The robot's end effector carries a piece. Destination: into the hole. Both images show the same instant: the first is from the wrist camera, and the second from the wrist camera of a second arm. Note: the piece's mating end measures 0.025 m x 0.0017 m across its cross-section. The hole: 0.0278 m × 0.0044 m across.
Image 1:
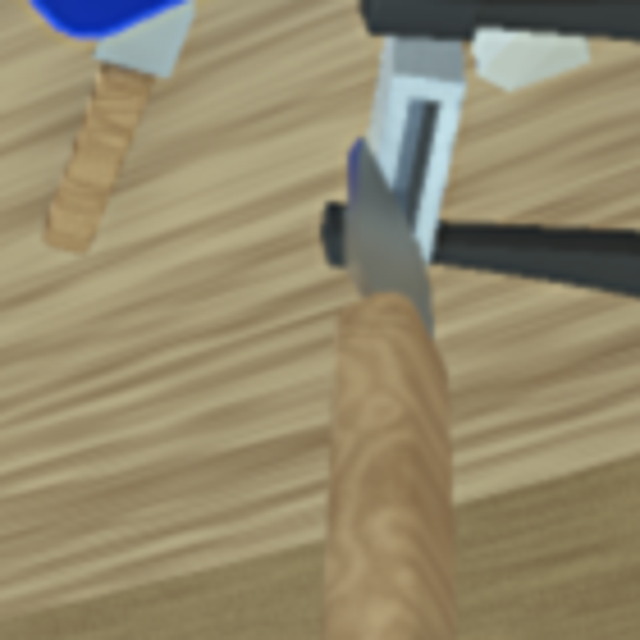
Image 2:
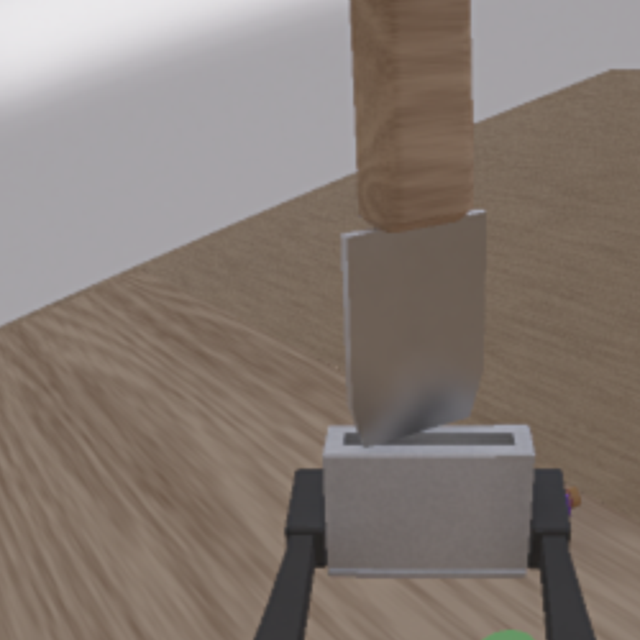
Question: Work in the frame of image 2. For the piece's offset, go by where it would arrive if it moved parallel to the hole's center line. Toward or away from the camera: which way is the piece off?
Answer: Away from the camera

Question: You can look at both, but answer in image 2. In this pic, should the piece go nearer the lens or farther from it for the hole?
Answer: Nearer

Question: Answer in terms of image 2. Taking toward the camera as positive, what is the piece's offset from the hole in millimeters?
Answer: -2 mm

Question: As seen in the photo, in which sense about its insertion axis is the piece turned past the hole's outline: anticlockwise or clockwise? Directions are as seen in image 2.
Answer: anticlockwise

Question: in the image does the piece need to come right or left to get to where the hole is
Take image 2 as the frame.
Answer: right

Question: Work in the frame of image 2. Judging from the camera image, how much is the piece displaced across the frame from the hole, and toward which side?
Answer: 2 mm toward the left

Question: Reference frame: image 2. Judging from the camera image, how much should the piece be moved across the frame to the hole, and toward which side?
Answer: 2 mm toward the right
